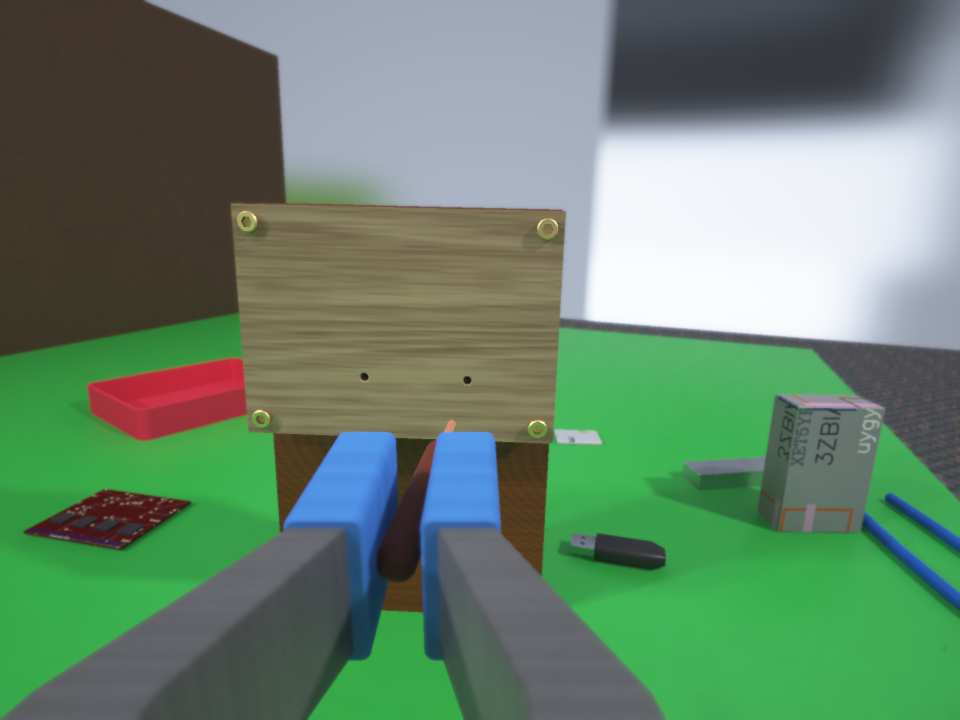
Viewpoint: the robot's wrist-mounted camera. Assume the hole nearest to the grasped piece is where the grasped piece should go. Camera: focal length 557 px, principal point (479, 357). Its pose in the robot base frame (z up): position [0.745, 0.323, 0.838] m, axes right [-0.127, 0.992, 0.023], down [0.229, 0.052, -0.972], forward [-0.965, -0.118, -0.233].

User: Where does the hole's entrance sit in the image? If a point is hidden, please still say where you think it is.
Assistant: (467, 381)

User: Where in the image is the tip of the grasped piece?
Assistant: (453, 420)

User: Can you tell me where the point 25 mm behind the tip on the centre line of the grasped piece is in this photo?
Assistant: (438, 455)

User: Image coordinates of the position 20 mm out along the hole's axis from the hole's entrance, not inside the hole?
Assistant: (463, 399)

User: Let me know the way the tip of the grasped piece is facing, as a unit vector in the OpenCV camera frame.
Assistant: [0.08, -0.21, 0.97]

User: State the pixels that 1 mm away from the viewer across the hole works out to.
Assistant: 2.9

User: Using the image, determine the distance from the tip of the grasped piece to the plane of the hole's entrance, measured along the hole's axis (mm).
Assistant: 39

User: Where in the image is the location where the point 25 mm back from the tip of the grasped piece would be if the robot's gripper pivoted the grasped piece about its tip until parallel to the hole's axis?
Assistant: (443, 458)

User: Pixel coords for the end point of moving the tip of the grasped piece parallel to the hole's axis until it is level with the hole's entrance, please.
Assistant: (463, 380)

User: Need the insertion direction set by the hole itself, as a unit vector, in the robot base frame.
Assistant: [-1.00, -0.09, 0.00]

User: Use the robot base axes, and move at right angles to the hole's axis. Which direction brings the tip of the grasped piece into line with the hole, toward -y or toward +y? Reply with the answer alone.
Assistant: +y

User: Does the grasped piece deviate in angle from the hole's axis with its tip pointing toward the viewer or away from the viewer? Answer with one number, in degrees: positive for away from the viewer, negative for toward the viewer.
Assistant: 1

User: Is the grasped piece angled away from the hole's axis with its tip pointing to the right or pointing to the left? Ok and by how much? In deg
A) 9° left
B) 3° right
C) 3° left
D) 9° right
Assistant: B

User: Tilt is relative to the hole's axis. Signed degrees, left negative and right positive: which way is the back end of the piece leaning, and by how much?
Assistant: -3°

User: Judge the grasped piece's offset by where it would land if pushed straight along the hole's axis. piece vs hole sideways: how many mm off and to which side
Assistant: 1 mm, left

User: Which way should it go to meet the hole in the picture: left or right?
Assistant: Right

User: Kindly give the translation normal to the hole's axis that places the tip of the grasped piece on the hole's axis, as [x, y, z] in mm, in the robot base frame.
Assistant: [-0.1, 1.3, -0.1]

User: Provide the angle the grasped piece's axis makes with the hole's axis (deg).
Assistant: 3
